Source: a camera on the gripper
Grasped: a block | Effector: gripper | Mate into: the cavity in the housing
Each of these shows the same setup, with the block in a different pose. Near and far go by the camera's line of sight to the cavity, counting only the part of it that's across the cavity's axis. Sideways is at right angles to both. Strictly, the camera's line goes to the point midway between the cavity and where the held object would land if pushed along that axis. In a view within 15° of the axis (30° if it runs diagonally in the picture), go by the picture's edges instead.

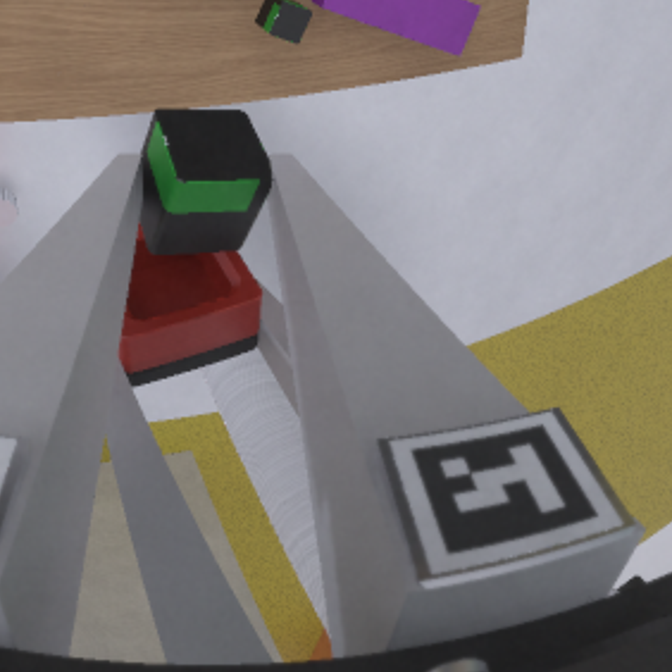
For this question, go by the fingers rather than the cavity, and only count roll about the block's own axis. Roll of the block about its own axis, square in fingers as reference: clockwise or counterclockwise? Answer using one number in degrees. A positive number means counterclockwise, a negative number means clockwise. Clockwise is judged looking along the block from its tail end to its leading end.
16
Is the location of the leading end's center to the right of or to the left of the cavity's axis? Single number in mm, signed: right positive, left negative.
4.4
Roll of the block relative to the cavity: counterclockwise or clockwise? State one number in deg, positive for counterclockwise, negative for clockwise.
-6
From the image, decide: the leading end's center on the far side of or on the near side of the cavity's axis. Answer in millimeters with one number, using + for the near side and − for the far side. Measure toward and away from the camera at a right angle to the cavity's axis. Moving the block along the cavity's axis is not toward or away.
-3.7
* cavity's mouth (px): x=167, y=265
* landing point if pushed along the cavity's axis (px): x=185, y=254

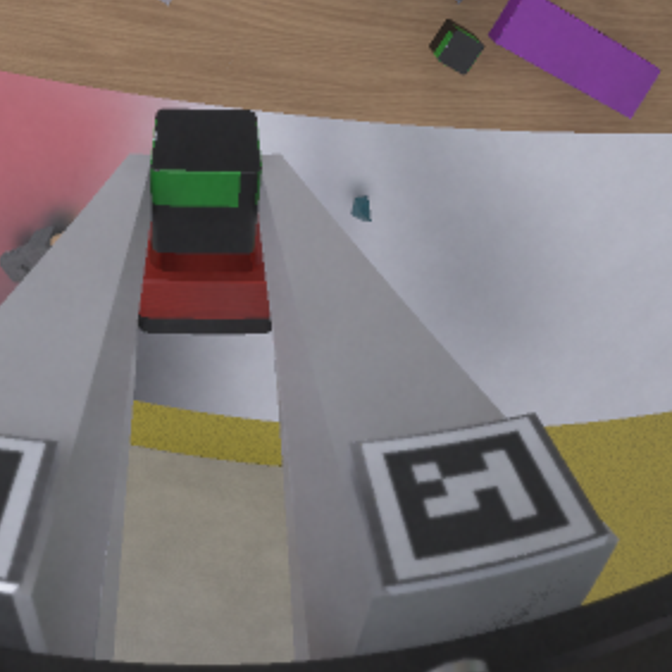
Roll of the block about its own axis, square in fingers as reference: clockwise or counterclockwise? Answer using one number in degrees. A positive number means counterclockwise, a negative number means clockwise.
0
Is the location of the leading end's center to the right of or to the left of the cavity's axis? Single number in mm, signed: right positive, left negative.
-1.0
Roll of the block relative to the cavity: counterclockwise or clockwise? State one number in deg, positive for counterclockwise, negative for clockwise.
0
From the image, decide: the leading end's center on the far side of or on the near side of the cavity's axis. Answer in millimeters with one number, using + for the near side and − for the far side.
12.3
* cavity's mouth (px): x=207, y=231
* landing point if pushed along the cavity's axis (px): x=202, y=266

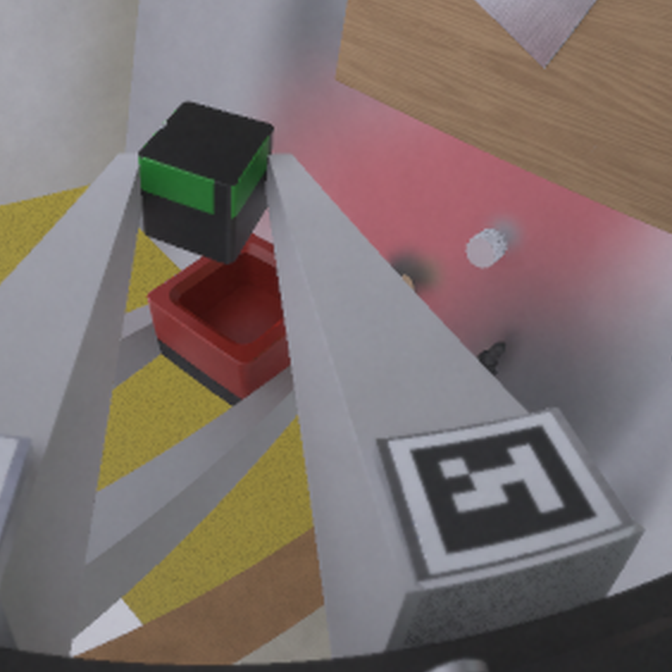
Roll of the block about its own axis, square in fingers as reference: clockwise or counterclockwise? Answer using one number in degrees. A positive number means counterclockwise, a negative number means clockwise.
-26
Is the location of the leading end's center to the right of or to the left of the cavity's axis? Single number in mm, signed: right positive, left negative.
-6.1
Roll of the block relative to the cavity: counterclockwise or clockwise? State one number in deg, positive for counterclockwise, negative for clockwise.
21
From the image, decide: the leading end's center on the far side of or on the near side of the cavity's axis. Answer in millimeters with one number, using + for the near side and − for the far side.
-3.9
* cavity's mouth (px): x=243, y=290
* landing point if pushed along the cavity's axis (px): x=217, y=283

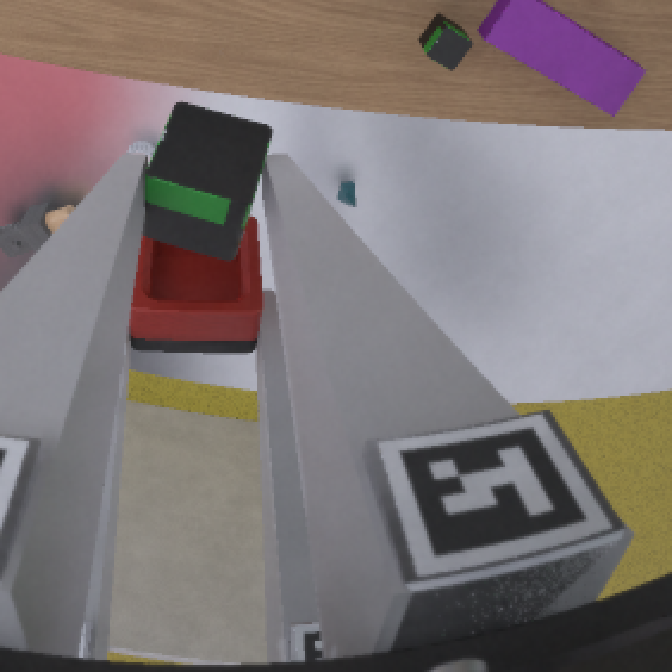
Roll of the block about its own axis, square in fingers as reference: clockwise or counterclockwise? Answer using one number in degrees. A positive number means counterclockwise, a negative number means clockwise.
-15
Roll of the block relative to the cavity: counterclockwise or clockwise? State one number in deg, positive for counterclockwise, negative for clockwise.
-15
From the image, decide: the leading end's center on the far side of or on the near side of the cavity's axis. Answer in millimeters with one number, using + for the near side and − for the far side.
9.5
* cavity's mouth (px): x=196, y=260
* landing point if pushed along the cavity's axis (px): x=195, y=288

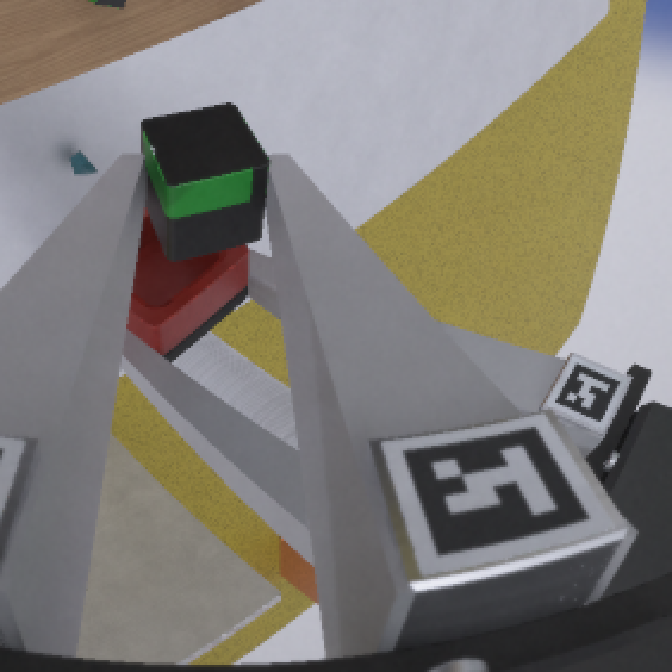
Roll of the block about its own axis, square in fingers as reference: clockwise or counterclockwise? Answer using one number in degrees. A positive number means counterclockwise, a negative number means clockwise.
19
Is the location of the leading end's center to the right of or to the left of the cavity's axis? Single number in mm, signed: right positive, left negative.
11.1
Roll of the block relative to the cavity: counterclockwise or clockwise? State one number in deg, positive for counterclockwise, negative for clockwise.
-27
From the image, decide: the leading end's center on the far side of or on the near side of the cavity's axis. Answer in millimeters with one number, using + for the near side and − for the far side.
7.5
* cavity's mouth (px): x=157, y=251
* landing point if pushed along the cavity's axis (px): x=203, y=271

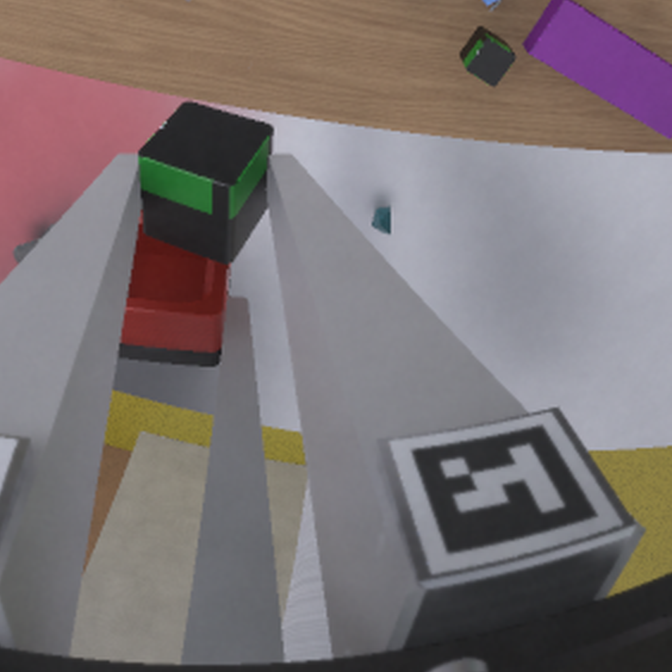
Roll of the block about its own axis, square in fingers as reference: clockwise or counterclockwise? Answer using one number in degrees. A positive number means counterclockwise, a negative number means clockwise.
-27
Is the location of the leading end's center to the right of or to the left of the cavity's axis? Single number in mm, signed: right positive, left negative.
12.1
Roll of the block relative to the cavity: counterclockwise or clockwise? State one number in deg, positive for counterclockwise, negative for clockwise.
-21
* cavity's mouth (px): x=155, y=254
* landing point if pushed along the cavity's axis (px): x=206, y=253

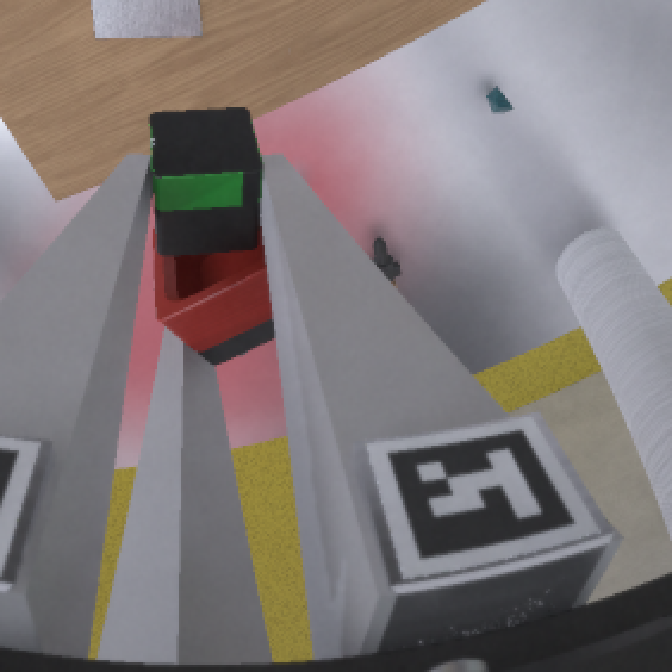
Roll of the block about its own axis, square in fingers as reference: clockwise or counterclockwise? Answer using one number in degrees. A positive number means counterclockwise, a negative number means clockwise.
6
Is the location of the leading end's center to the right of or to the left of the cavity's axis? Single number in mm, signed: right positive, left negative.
1.8
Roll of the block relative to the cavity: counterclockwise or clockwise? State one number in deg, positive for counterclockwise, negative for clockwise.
-1
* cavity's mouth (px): x=213, y=240
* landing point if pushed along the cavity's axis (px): x=220, y=236

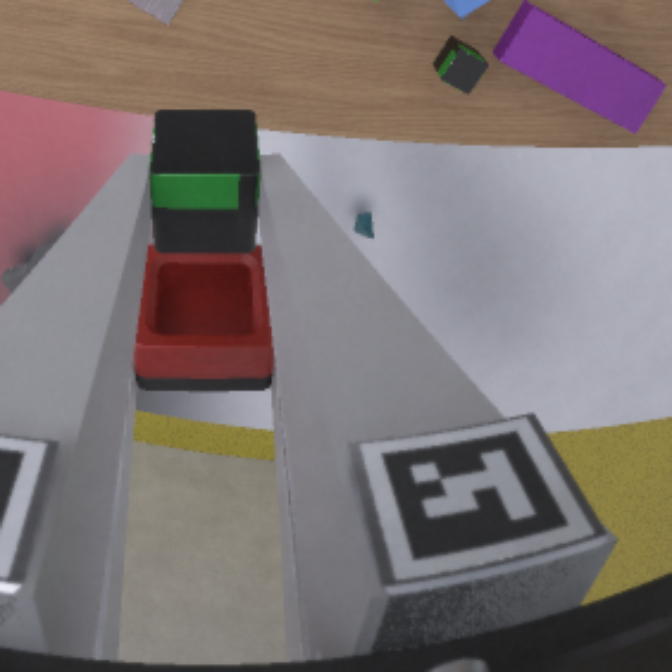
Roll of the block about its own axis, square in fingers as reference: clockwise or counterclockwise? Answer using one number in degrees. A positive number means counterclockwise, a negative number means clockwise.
0
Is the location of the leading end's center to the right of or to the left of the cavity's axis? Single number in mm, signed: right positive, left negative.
0.0
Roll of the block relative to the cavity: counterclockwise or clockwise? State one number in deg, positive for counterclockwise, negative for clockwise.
0
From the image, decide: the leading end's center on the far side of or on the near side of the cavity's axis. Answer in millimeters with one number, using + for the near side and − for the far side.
0.0
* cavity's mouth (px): x=204, y=292
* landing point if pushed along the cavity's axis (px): x=204, y=292
